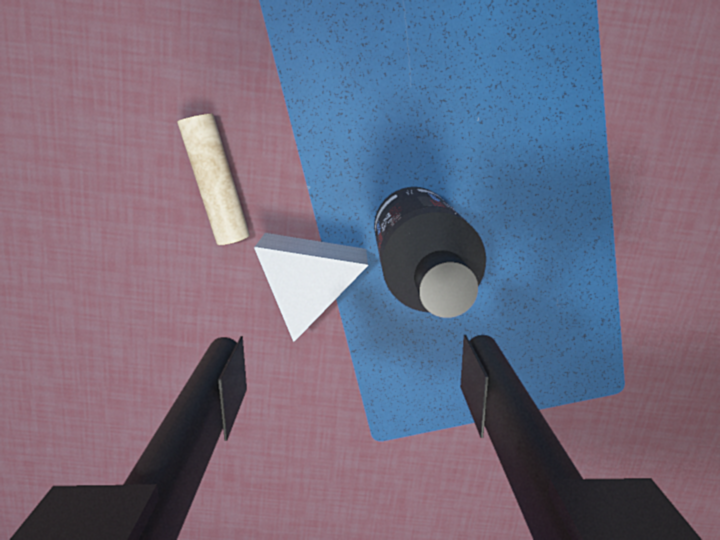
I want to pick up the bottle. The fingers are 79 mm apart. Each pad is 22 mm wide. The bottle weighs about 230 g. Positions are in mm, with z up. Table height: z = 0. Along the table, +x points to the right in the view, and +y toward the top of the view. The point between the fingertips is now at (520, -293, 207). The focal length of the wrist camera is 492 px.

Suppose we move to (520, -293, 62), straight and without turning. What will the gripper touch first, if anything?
The bottle

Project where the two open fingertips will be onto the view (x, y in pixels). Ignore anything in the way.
(291, 255) and (414, 254)

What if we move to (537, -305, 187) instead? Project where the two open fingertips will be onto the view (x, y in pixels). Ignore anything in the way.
(296, 365) and (488, 363)

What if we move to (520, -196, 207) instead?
(222, 74) and (481, 74)

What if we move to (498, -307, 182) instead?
(205, 362) and (393, 361)

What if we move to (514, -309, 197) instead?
(235, 385) and (436, 383)

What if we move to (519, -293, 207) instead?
(241, 363) and (457, 361)

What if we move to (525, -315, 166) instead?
(277, 361) and (450, 359)

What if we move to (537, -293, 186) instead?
(297, 337) and (490, 335)

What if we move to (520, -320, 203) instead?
(252, 418) and (455, 416)
